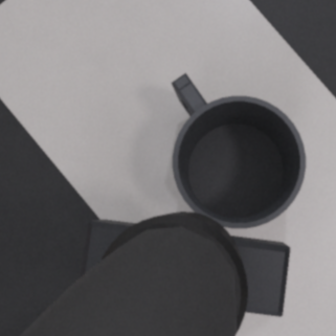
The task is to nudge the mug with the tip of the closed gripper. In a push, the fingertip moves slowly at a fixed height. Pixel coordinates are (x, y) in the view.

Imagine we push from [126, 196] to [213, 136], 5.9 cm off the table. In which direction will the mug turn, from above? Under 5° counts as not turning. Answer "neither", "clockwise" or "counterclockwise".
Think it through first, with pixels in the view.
In the view, it goes mostly right.
The center of mass is at [232, 161].
The push's line passes above the center of mass.
Pushing right, above the center of mass, turns it clockwise.
Answer: clockwise
